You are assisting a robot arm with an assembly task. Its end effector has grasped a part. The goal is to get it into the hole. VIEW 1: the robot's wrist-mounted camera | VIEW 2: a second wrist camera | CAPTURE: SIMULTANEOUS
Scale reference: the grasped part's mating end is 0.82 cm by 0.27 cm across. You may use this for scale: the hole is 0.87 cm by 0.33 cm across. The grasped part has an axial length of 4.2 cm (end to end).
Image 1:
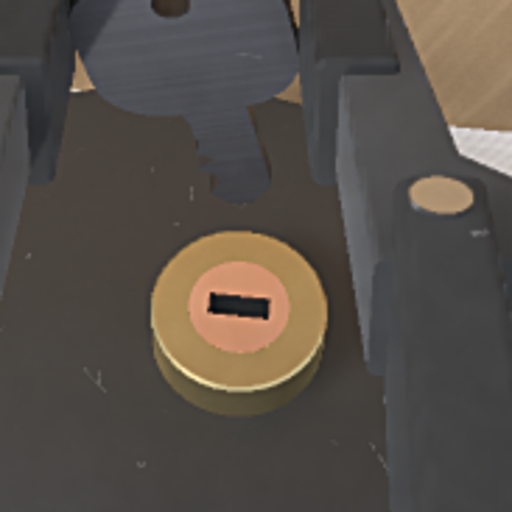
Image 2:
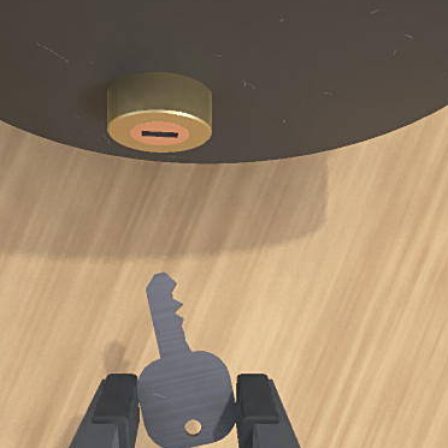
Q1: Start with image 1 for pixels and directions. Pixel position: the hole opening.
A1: (239, 306)
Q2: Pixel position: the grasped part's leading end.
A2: (242, 194)
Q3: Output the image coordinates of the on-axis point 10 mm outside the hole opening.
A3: (240, 271)
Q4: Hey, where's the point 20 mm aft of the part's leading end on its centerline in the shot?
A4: (208, 95)
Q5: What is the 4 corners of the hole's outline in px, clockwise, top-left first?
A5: (209, 292), (270, 299), (268, 320), (207, 313)
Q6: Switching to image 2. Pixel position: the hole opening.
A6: (159, 134)
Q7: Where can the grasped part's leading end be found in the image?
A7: (160, 273)
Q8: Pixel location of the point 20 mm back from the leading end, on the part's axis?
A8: (177, 356)
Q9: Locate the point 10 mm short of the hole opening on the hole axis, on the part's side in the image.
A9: (159, 176)
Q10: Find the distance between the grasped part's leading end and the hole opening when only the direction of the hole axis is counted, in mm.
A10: 33.8
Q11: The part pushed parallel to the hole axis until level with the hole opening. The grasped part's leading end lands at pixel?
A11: (160, 129)
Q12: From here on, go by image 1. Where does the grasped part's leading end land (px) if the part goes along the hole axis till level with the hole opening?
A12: (237, 324)
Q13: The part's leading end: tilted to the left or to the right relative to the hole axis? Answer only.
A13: right
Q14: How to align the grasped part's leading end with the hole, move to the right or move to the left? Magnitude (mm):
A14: 0.1 mm right
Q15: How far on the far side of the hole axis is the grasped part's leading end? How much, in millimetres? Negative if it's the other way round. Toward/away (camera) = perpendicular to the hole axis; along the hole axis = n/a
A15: -2.8
